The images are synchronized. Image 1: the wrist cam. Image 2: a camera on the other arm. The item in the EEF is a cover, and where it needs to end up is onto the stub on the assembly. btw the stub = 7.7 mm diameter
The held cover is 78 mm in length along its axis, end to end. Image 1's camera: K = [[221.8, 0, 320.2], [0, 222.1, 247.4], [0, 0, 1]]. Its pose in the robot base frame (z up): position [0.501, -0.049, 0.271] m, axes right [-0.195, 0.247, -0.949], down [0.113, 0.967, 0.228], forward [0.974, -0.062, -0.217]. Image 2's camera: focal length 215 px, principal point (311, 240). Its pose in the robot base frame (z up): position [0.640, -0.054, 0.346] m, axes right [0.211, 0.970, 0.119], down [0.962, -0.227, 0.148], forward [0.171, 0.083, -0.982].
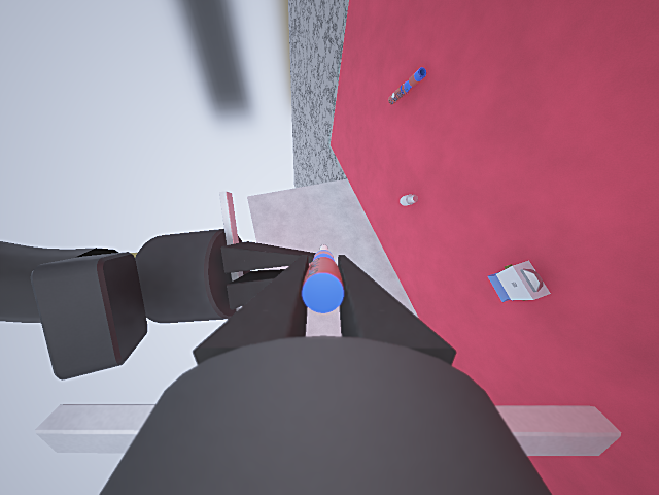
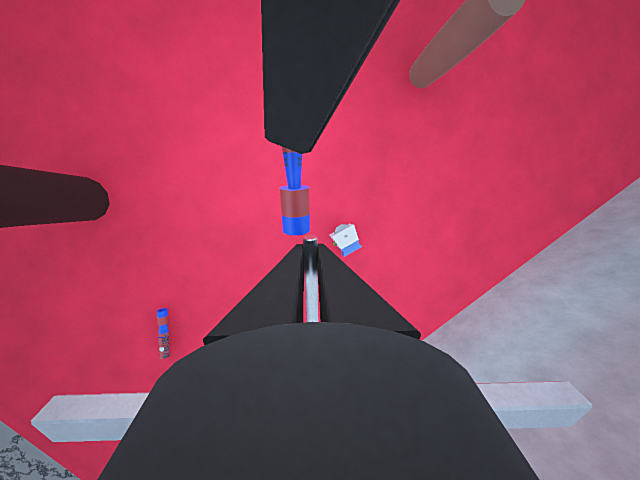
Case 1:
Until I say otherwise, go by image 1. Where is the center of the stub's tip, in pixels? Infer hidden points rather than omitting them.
(324, 267)

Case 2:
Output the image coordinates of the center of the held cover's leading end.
(323, 259)

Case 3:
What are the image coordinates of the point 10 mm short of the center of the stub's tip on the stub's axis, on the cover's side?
(324, 270)

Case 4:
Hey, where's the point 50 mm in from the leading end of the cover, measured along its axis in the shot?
(323, 275)

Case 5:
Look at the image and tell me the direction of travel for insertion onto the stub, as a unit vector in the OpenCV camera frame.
[0.01, -0.10, 1.00]

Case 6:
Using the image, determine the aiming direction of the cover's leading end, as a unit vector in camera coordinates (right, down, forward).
[0.02, -0.10, 0.99]

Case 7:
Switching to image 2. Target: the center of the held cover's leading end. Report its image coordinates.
(296, 230)

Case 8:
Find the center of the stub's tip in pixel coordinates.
(309, 237)

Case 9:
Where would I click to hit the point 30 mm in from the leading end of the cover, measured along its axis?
(293, 168)

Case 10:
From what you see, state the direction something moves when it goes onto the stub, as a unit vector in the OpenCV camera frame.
[0.02, 0.92, 0.39]

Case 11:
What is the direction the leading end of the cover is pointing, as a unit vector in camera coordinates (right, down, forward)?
[0.02, 0.92, 0.40]

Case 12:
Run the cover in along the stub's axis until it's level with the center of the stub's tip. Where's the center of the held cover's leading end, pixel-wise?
(296, 237)

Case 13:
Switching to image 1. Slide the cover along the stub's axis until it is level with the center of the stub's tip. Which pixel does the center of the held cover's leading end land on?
(323, 258)

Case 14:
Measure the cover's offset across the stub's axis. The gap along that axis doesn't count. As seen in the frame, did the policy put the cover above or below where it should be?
Above

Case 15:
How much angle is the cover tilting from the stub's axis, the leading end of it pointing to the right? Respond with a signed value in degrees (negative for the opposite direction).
0
